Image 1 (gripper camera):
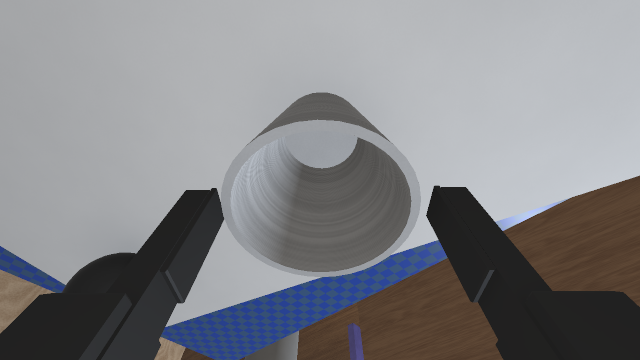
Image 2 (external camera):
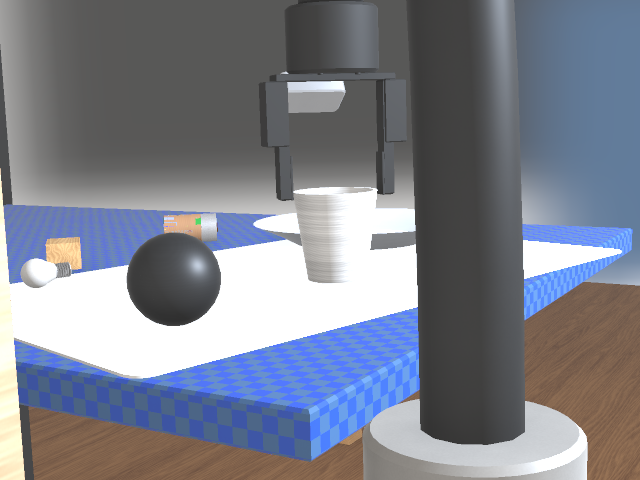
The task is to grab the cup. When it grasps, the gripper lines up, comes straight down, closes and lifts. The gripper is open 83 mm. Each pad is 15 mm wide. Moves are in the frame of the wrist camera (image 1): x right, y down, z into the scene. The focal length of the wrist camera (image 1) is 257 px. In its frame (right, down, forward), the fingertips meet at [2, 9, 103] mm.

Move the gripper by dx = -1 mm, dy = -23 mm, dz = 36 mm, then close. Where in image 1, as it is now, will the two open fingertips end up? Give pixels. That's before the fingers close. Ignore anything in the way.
[244, 155] and [398, 153]

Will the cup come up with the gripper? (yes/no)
yes
